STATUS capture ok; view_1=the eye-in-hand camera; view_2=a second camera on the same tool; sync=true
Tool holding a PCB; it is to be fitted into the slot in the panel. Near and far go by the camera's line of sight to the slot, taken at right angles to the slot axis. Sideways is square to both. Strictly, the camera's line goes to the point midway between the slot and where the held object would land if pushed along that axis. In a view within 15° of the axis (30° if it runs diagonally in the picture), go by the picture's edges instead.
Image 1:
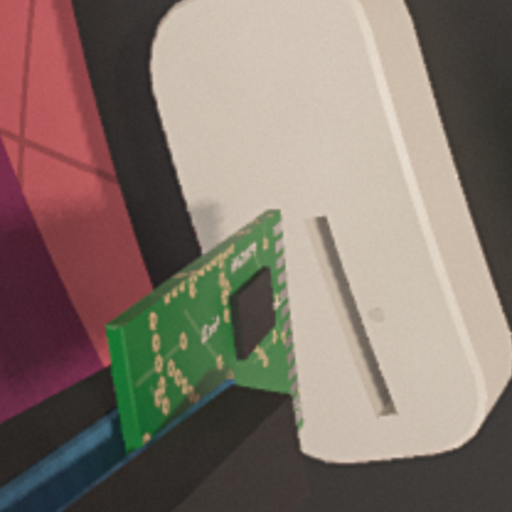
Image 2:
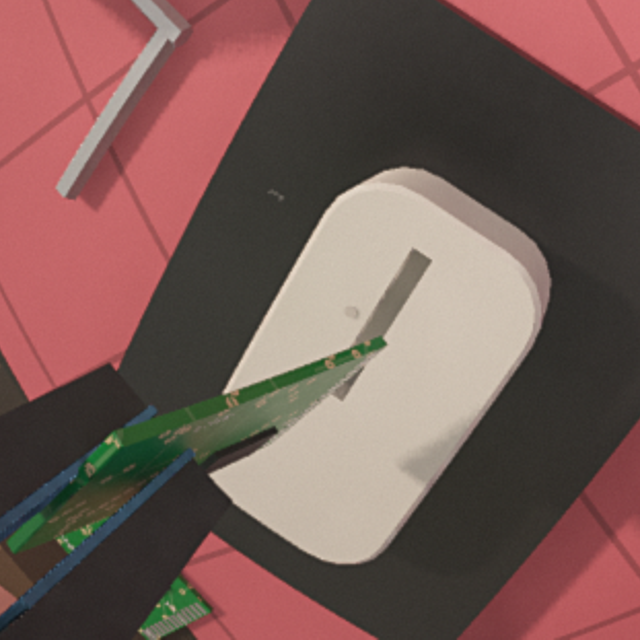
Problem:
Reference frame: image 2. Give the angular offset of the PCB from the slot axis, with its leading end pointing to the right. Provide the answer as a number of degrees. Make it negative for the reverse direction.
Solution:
12

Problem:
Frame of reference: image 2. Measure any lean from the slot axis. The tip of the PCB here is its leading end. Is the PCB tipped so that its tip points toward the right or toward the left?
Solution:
Its tip points toward the right.

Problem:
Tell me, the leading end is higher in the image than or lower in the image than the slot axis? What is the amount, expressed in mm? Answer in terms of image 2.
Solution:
lower, 4.8 mm

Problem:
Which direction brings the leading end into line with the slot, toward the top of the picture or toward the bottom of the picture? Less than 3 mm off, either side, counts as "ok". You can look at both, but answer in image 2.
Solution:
up

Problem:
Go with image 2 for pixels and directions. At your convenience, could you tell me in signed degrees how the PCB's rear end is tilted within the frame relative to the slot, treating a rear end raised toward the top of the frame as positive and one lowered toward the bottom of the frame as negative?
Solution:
+7°

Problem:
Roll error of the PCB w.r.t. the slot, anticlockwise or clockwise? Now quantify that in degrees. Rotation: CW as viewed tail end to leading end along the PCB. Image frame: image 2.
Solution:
clockwise, 14°
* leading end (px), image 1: (285, 319)
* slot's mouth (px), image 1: (350, 319)
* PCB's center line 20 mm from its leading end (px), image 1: (239, 374)
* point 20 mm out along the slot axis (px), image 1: (283, 376)
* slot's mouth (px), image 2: (375, 328)
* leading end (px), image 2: (323, 393)
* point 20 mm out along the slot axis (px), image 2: (332, 377)
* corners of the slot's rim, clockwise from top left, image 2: (412, 246), (432, 260), (342, 402), (323, 389)
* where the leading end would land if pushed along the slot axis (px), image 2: (357, 354)
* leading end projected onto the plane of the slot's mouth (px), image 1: (337, 280)

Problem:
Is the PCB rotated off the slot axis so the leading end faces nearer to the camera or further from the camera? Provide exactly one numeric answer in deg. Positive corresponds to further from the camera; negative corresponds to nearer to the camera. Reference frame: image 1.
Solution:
13
